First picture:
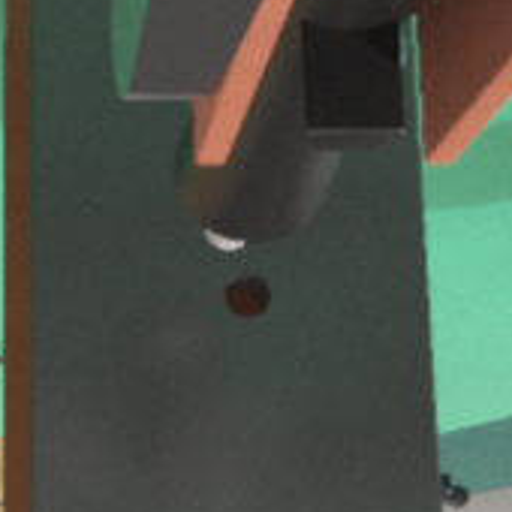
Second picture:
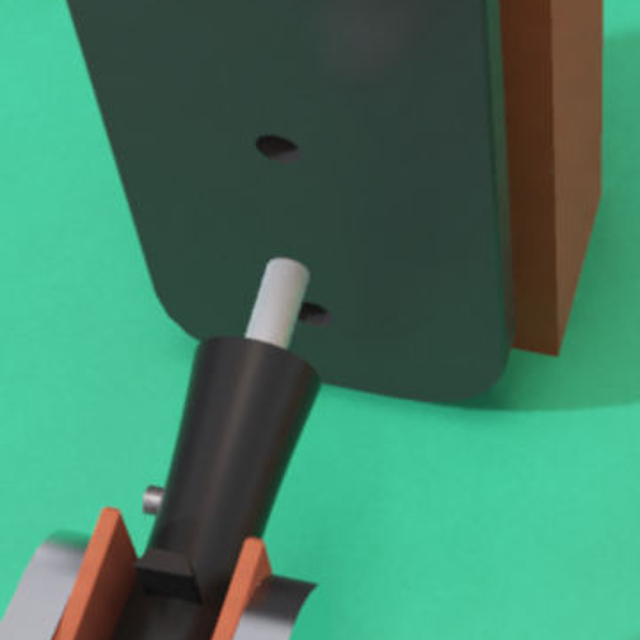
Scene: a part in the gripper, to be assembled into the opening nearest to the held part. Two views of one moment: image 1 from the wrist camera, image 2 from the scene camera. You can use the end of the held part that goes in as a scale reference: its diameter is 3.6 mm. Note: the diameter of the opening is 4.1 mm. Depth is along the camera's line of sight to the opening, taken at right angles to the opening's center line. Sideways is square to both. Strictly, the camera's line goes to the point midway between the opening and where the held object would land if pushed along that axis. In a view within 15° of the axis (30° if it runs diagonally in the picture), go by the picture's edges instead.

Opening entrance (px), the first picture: (247, 295)
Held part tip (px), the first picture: (227, 228)
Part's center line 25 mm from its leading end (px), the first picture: (306, 37)
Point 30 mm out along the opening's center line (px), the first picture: (354, 119)
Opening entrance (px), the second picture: (278, 149)
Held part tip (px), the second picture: (289, 269)
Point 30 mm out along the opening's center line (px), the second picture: (173, 455)
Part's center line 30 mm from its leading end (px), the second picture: (189, 591)
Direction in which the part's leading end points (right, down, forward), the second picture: [0.18, -0.87, 0.47]
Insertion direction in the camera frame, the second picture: [0.20, -0.86, 0.47]
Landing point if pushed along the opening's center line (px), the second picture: (322, 169)
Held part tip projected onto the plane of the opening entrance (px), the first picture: (205, 276)
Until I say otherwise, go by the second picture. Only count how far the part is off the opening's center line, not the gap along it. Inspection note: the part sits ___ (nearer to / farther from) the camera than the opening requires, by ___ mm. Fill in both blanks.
Farther from, 0.7 mm
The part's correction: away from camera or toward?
Toward the camera.
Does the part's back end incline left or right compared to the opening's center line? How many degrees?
Right, 1 degree
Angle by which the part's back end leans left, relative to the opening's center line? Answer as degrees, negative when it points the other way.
-1
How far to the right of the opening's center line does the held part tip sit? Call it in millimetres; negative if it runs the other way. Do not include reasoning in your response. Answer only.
+4.0
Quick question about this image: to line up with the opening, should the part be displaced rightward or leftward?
It should be displaced leftward.
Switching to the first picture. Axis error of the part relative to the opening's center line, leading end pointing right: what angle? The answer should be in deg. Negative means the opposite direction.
+1
